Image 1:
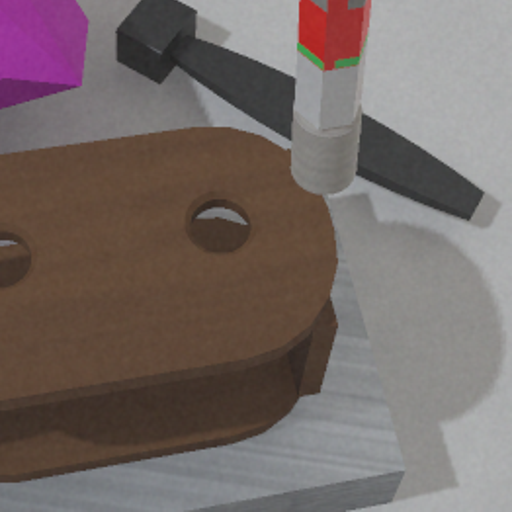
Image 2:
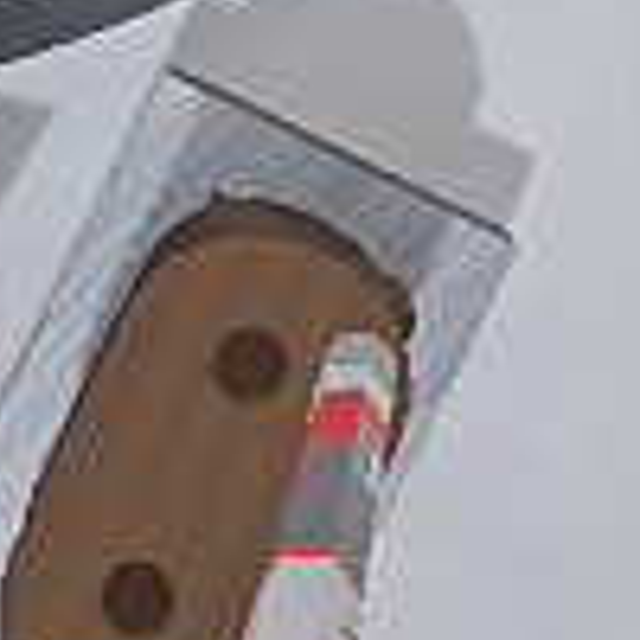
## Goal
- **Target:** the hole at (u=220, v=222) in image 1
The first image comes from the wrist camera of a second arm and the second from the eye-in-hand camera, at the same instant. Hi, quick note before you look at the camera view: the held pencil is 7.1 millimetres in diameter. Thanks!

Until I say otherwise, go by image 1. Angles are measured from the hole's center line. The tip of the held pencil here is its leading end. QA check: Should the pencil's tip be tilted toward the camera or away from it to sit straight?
The tip should be tilted 4° away from the camera.
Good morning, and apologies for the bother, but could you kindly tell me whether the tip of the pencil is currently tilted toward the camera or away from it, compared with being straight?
Toward
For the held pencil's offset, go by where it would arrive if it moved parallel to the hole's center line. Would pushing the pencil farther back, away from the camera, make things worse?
No
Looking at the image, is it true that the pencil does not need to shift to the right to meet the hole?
Yes
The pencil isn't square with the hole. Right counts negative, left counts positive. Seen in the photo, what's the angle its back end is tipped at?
4°
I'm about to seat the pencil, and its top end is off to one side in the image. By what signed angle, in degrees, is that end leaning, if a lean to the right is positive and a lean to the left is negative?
-4°
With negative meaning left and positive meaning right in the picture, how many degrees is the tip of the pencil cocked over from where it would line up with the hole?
4°
